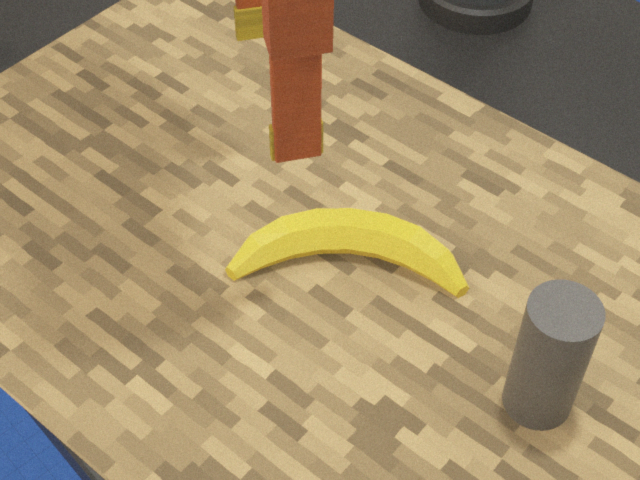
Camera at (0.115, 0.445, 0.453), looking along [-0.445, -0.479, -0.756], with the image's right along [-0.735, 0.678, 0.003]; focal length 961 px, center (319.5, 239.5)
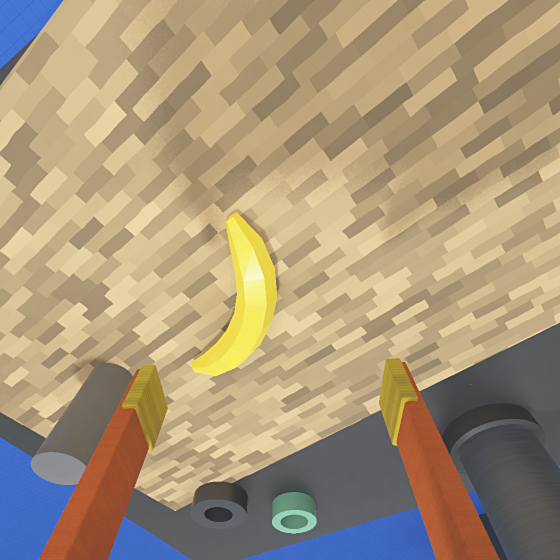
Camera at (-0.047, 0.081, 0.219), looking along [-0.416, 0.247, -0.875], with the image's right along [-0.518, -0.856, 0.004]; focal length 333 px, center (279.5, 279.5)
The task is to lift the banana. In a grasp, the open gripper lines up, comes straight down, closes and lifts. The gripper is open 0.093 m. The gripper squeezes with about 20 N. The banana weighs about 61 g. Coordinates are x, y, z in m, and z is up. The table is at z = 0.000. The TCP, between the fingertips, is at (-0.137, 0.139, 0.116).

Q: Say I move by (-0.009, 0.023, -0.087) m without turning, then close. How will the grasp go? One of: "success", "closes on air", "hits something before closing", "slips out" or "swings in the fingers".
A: closes on air

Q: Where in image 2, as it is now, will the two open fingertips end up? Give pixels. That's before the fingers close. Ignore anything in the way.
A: (184, 310) and (320, 306)

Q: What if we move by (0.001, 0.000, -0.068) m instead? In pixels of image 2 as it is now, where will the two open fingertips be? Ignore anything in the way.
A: (196, 299) and (350, 295)

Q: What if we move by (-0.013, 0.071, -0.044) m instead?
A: (110, 388) and (262, 384)

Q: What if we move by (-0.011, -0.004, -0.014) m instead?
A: (193, 375) and (390, 370)

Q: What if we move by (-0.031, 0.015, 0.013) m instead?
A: (174, 467) and (385, 462)

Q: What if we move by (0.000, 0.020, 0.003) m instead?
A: (124, 410) and (339, 404)

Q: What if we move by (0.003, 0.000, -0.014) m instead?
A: (167, 360) and (370, 354)

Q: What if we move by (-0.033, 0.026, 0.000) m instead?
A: (167, 448) and (358, 444)

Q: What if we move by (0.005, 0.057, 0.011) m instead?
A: (46, 449) and (260, 444)
